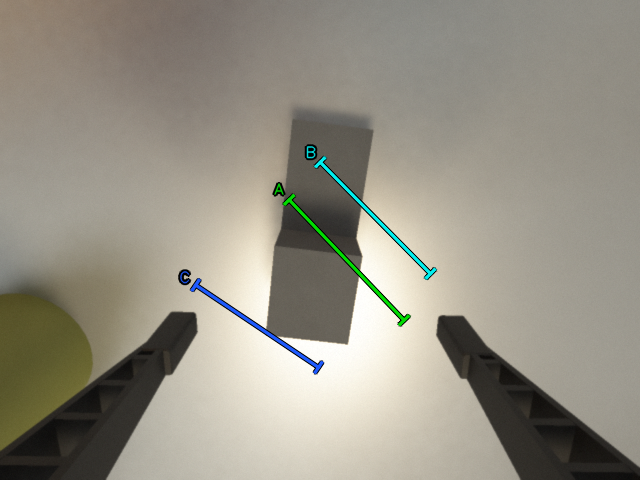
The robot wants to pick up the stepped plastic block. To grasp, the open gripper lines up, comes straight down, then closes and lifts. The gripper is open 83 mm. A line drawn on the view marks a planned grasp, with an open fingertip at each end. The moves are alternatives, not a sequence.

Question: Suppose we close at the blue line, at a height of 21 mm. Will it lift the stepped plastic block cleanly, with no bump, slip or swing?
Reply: No

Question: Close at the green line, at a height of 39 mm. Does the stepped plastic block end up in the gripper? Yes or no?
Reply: No
